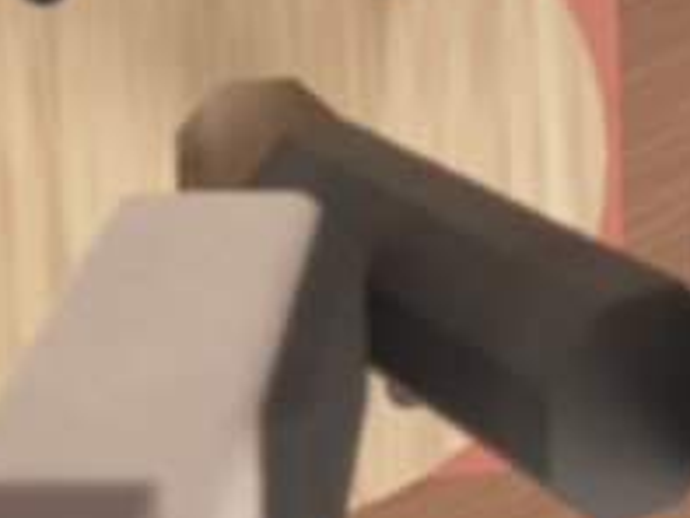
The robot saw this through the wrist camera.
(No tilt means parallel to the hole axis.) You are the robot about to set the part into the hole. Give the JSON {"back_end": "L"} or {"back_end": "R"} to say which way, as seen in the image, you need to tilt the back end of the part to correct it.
{"back_end": "L"}
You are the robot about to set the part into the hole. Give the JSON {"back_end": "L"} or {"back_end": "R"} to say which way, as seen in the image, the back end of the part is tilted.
{"back_end": "R"}
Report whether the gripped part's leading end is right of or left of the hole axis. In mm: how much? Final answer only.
right, 3.5 mm
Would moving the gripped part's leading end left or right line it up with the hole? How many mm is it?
left, 3.5 mm
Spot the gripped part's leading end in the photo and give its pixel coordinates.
[317, 216]
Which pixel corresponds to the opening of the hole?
[262, 163]
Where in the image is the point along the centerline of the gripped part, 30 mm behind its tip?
[571, 363]
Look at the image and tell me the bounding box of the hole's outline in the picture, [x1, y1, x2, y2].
[172, 77, 351, 248]
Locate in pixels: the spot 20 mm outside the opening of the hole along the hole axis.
[271, 263]
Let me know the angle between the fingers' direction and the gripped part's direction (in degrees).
36°
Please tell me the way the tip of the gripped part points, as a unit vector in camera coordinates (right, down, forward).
[-0.58, -0.12, 0.80]
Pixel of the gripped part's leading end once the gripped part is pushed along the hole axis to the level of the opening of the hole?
[308, 158]
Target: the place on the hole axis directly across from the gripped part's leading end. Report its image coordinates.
[267, 221]
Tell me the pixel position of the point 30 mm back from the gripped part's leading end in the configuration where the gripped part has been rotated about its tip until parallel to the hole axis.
[348, 411]
